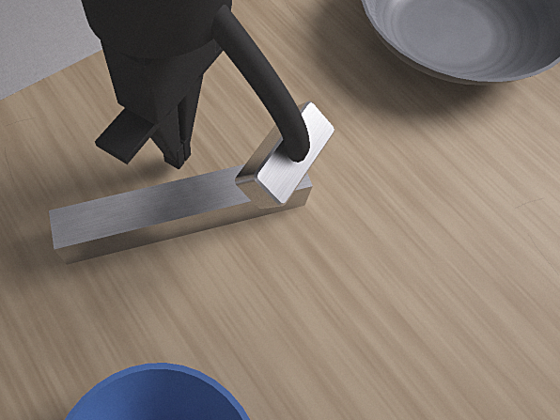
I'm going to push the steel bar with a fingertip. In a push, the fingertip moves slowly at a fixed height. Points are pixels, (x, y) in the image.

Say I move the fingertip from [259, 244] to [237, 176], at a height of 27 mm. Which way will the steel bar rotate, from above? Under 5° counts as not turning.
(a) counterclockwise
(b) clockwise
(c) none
a
